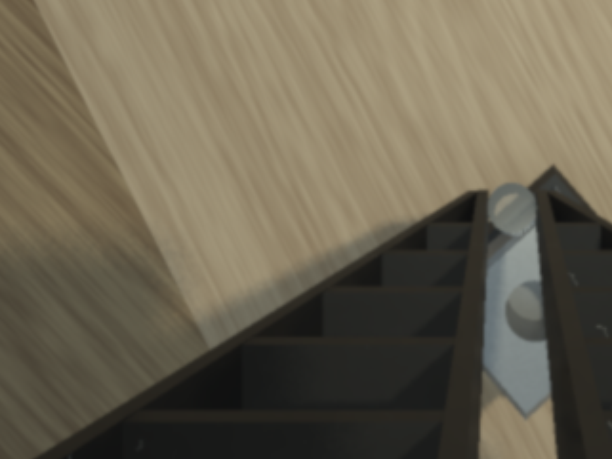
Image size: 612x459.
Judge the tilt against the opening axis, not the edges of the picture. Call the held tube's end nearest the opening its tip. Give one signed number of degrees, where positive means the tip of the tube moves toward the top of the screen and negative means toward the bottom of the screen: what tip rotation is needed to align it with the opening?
11.5
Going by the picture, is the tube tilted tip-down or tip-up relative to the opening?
tip-down
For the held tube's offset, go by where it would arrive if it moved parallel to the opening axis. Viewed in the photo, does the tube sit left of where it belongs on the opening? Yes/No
Yes
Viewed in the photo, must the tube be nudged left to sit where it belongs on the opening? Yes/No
No
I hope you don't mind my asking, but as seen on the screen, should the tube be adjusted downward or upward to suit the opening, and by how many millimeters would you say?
Downward, 19.6 mm
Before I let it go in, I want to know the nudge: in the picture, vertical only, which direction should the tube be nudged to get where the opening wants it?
Down
